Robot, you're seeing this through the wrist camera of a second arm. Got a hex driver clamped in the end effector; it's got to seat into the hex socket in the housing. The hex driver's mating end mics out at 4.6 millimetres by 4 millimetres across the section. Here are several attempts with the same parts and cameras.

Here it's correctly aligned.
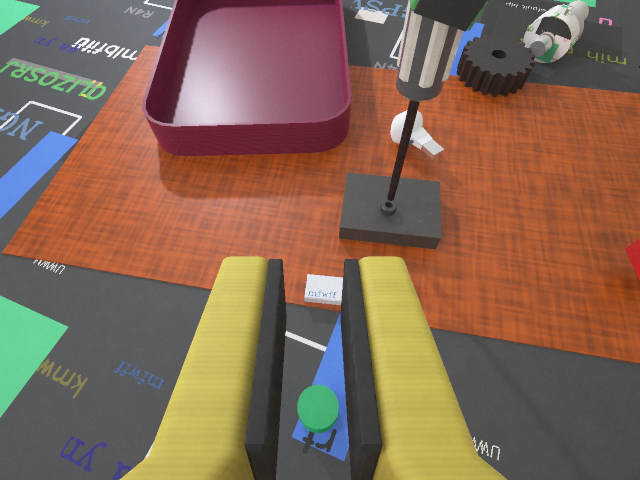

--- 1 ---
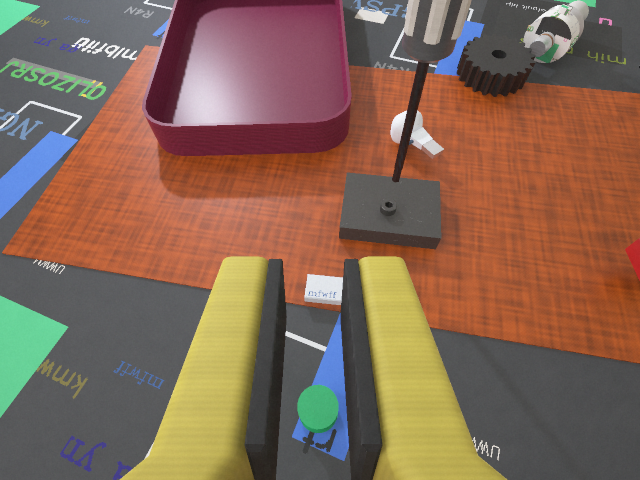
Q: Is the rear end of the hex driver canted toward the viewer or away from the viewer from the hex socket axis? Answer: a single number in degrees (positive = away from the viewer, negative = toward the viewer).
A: -1
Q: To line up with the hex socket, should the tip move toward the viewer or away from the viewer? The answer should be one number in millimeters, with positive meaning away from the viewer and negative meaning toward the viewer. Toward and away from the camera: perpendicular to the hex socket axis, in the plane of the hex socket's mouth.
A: 2
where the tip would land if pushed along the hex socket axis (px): (388, 206)

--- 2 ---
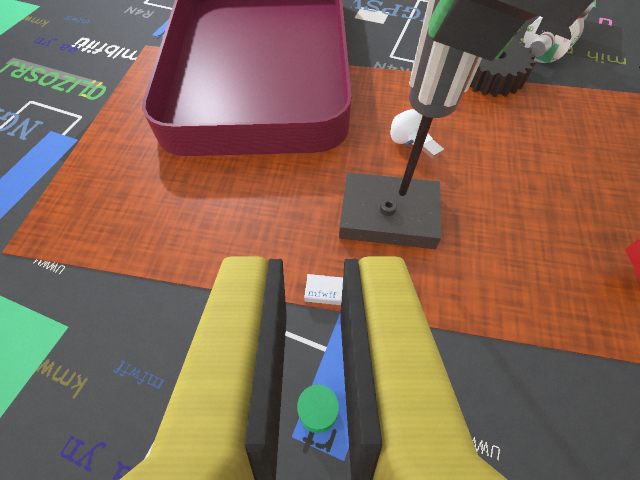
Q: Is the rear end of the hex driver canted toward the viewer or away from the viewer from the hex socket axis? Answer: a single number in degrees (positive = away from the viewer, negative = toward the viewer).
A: -10
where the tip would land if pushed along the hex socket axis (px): (398, 205)

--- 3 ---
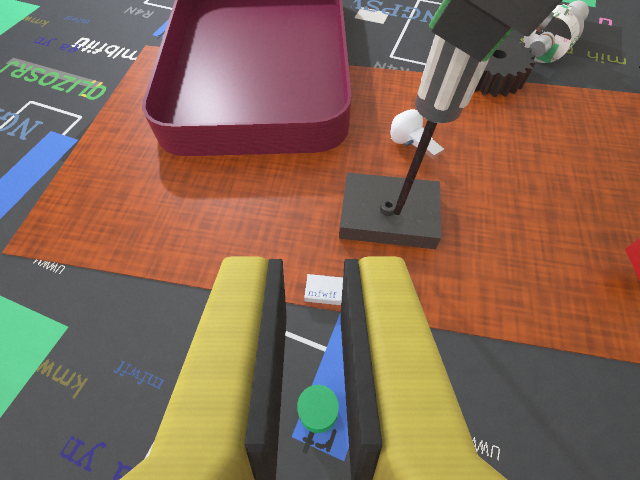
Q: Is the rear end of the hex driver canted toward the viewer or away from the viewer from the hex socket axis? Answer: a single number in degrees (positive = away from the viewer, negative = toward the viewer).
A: 0
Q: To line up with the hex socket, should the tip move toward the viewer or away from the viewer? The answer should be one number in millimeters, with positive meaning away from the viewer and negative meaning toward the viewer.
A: 7
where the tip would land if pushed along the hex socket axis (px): (396, 215)

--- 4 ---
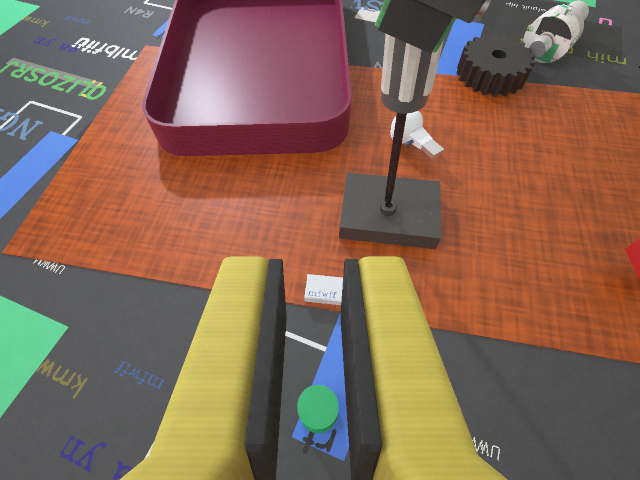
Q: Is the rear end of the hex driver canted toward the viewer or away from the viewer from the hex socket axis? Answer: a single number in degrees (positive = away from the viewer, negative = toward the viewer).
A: -4
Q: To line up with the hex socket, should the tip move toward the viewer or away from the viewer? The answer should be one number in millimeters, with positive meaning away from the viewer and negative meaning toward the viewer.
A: 1
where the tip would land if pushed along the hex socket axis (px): (387, 204)

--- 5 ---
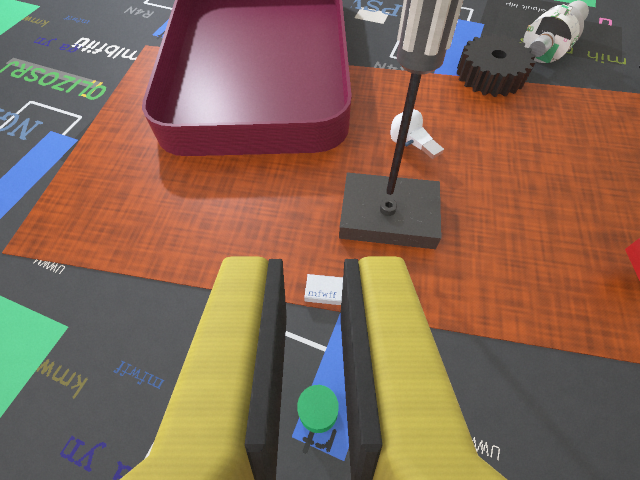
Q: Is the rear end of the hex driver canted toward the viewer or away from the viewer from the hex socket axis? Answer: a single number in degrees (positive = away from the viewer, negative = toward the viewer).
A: 7
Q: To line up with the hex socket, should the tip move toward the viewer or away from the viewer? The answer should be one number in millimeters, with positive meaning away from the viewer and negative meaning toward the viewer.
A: 1
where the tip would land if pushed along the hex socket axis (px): (386, 205)

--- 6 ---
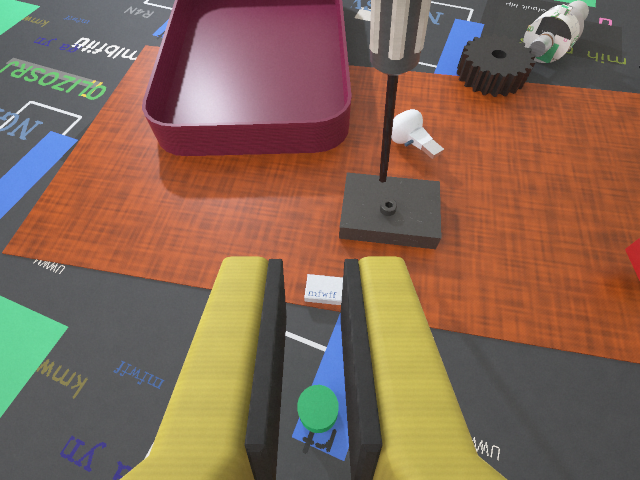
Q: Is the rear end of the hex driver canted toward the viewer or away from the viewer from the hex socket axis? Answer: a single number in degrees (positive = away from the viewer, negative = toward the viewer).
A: -3
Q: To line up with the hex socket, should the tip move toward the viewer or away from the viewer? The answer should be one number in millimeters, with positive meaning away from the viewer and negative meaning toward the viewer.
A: -3
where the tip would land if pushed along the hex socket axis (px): (378, 198)

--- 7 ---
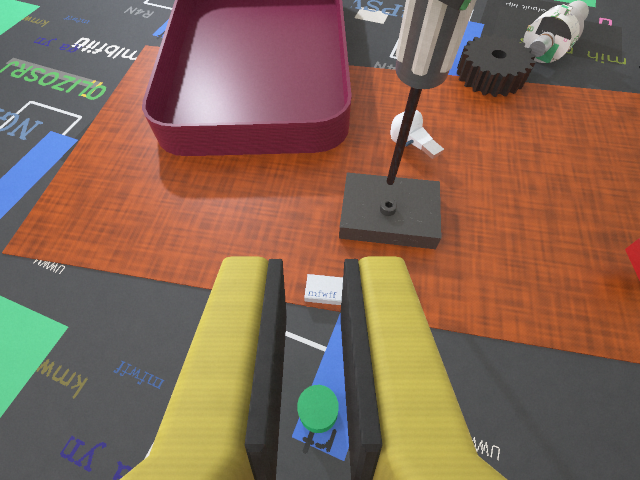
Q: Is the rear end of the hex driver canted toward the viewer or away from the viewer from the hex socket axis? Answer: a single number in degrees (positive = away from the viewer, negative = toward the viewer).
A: -8
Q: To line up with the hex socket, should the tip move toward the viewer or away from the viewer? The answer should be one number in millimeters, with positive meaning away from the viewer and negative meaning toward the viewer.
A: 2
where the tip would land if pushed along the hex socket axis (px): (384, 206)
